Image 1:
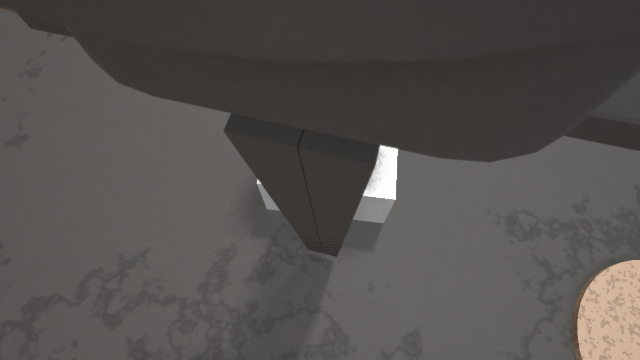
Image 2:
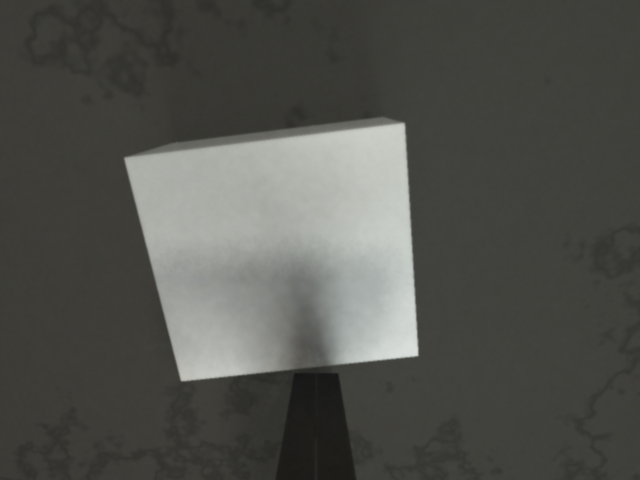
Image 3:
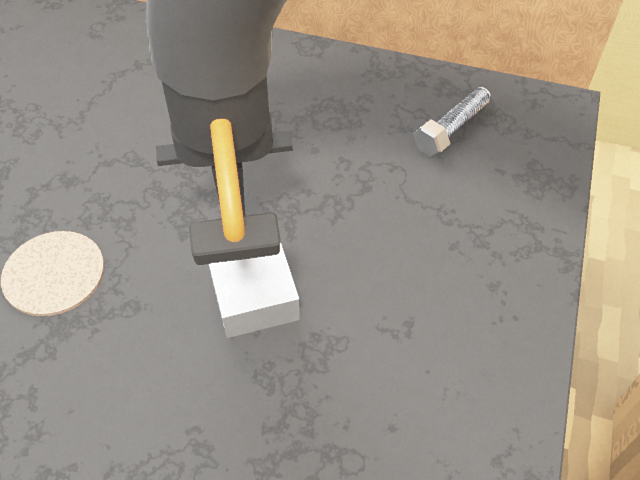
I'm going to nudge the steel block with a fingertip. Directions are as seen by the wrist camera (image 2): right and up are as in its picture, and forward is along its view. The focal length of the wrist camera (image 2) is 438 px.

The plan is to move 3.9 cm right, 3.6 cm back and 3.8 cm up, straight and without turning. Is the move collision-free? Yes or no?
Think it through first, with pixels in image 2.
Path of the gripper's tip: (316, 381) to (475, 272)
Height above the table: 1.3 cm to 3.6 cm
After 2.1 cm, a finger hits the steel block at (334, 363).
Answer: No
